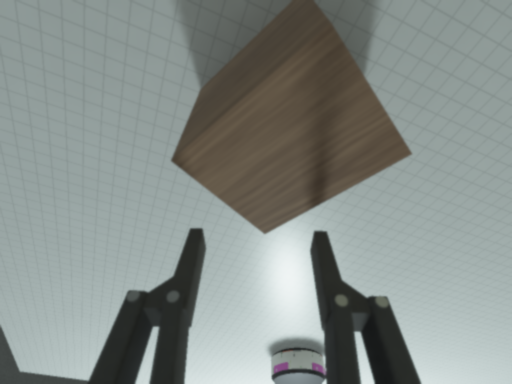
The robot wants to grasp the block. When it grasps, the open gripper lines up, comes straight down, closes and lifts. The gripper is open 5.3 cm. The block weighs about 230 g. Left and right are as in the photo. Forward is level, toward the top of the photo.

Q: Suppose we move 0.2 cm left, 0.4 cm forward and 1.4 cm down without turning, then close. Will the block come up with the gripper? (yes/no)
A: no

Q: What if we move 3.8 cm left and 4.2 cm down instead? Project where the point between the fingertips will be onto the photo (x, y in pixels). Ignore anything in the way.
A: (196, 185)

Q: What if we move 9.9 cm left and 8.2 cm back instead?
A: (114, 314)

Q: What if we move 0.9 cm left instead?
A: (240, 239)

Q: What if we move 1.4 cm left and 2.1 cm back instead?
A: (231, 264)
